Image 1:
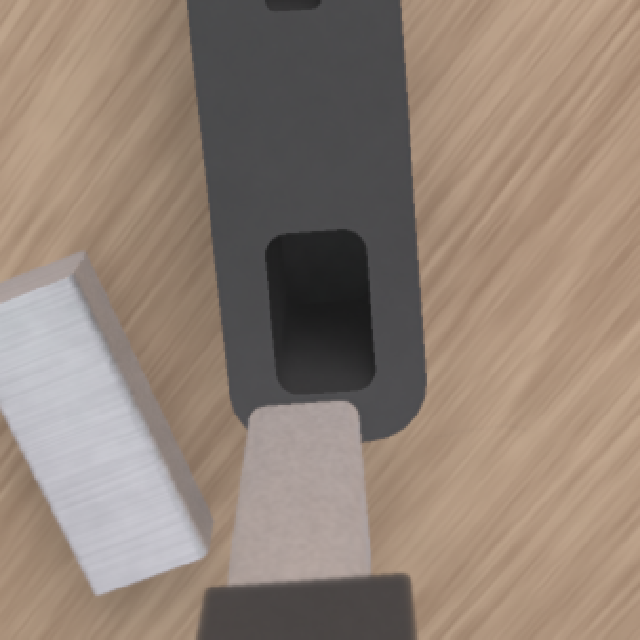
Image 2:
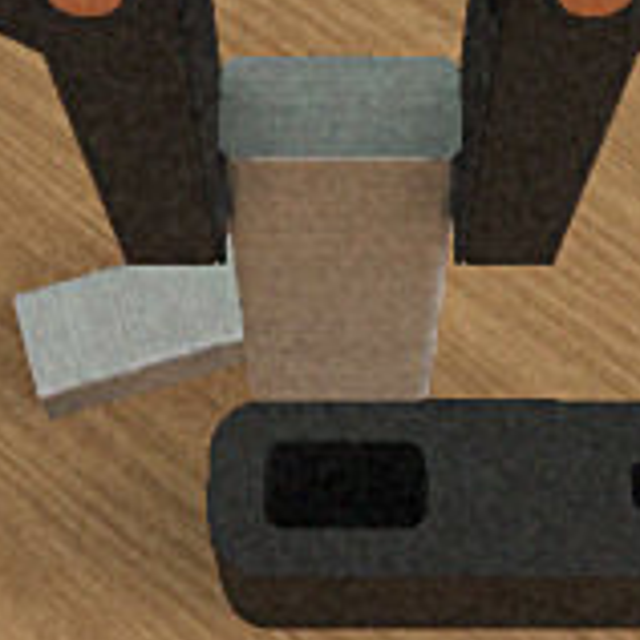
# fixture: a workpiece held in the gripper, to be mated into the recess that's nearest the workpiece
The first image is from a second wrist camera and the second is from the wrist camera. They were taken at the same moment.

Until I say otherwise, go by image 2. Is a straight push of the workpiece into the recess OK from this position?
Yes. It's lined up and straight, so push it straight in.

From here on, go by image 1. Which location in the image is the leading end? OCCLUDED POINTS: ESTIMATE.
(311,497)

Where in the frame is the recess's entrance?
(320,313)

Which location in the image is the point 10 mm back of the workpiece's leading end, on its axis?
(309,565)

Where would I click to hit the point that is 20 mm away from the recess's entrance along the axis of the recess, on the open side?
(318,390)

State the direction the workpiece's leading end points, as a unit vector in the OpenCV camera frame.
[0.00, -0.22, 0.97]

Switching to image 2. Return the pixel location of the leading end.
(340,358)

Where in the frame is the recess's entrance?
(344,484)

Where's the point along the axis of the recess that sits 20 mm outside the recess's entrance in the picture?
(345,428)

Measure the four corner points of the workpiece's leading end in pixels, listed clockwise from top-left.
(252,317), (427,317), (429,401), (250,401)

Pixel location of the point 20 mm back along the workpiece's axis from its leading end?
(340,273)

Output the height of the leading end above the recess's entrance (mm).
39.1

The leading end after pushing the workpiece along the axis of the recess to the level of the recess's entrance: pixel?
(339,481)

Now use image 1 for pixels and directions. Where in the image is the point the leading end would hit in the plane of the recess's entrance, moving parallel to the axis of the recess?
(317,319)
